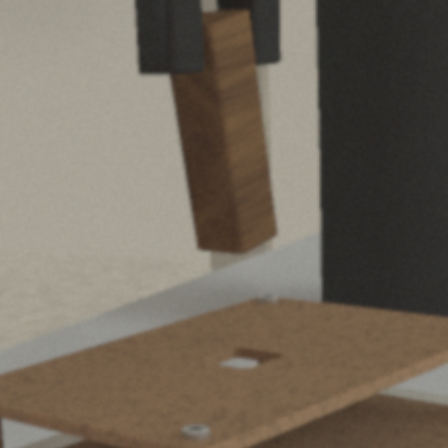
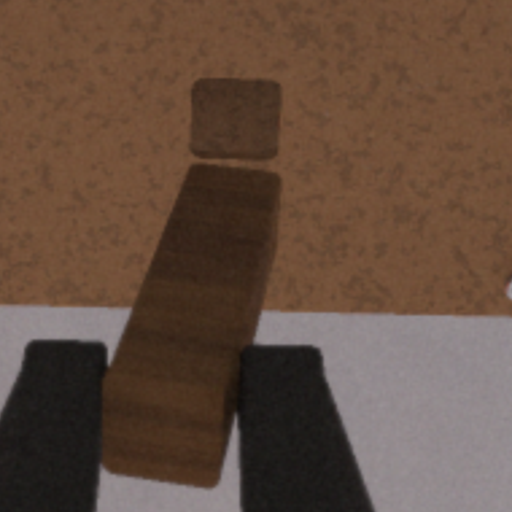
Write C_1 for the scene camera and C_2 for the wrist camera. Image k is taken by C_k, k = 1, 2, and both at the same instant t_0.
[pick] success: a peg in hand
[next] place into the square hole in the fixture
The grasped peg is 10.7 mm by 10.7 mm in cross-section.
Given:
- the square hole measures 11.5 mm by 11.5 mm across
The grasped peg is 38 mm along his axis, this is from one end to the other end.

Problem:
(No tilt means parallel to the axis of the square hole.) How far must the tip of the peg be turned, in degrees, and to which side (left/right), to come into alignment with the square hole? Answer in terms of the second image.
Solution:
11 degrees, left
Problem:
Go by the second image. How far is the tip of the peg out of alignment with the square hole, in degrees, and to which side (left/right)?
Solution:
11 degrees, right
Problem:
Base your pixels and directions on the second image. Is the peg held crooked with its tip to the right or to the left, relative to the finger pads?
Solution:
right
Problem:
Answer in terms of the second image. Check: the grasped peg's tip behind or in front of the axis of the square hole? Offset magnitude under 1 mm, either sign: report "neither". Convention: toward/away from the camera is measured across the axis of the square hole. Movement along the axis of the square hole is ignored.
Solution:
neither
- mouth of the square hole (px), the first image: [240, 357]
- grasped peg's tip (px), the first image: [237, 241]
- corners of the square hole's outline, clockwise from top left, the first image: [195, 360], [236, 346], [286, 354], [245, 368]
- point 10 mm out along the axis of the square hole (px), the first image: [239, 302]
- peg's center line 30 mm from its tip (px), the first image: [211, 66]
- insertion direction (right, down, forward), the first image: [0.06, 0.94, 0.32]
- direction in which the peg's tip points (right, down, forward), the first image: [0.18, 0.88, 0.45]
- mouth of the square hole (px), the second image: [235, 119]
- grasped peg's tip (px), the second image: [233, 208]
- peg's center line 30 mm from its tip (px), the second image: [179, 376]
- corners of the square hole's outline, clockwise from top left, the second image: [192, 77], [282, 80], [277, 160], [189, 158]
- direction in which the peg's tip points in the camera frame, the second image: [0.16, -0.31, 0.94]
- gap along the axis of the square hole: 20.9 mm
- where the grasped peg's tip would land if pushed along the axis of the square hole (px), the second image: [229, 123]
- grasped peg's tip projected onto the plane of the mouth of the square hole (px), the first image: [241, 358]
